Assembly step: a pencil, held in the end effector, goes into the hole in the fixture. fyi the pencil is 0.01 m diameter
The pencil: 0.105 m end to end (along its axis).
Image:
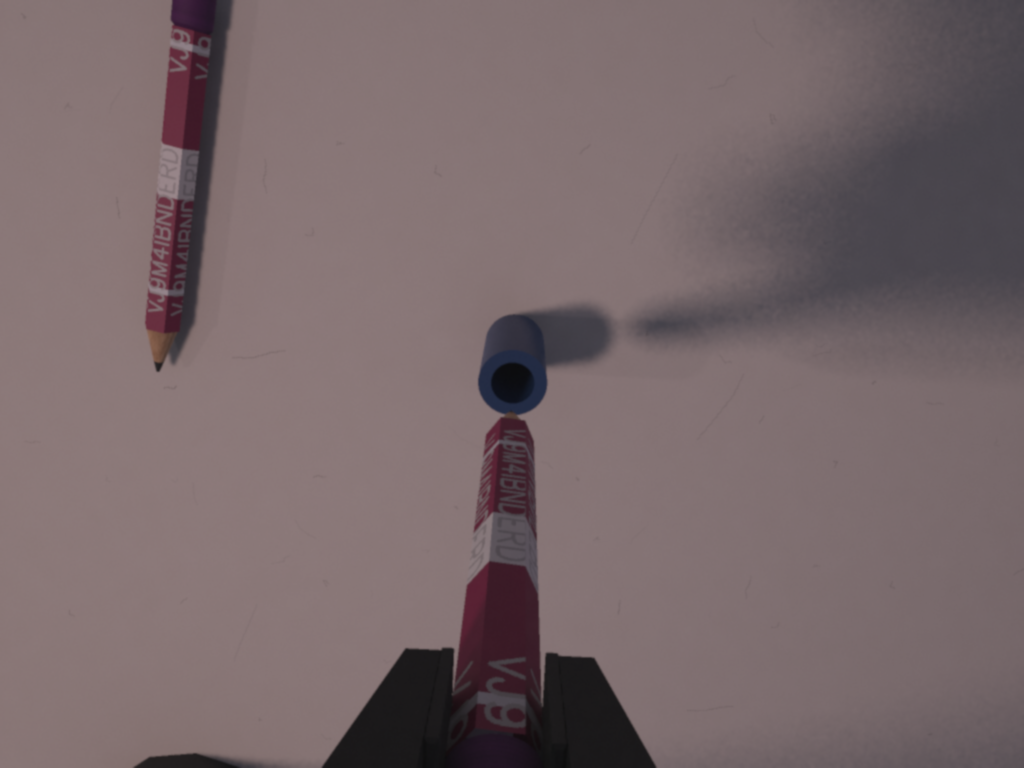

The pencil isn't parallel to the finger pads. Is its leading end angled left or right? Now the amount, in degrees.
0°
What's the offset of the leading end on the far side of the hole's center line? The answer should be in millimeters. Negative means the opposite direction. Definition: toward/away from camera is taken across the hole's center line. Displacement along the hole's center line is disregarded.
-0.1
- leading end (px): x=511, y=412
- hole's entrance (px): x=512, y=383
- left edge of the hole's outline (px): x=490, y=382
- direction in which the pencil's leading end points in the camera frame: [0.02, -0.34, 0.94]
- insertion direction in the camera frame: [0.02, -0.34, 0.94]
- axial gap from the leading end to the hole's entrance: 19.9 mm
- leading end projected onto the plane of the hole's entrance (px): x=512, y=382
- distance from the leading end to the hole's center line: 0.1 mm
